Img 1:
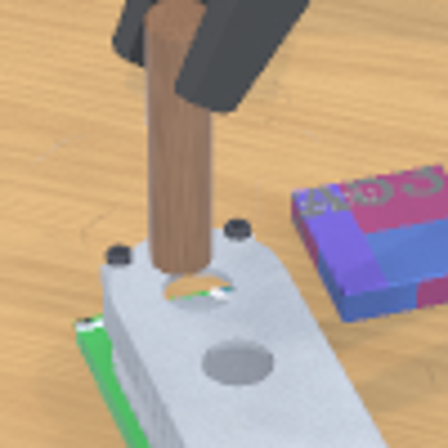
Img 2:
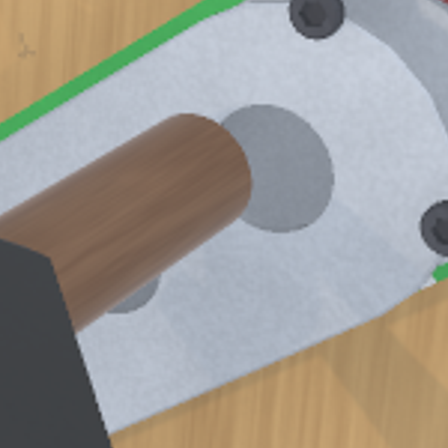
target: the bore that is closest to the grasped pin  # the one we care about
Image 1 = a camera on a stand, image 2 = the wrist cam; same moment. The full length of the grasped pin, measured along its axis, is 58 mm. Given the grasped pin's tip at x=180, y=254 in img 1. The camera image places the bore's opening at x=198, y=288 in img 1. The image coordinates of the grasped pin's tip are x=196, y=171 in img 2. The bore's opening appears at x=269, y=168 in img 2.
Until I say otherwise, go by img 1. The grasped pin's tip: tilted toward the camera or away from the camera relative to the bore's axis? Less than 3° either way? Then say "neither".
Away
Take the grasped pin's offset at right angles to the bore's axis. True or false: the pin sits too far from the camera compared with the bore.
False
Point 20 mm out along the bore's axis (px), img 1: x=196, y=209
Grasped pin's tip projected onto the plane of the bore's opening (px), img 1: x=182, y=297
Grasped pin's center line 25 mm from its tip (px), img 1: x=180, y=158
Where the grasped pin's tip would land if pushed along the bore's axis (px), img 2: x=239, y=142
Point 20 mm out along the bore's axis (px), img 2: x=191, y=226
